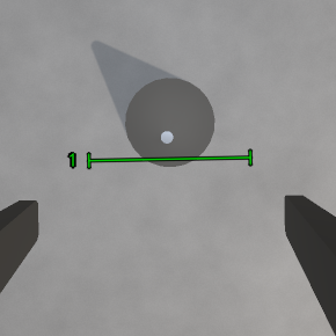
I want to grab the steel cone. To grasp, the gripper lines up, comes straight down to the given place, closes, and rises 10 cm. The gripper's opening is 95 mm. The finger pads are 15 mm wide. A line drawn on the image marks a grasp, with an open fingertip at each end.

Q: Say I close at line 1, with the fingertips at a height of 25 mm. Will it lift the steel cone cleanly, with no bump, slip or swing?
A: No.
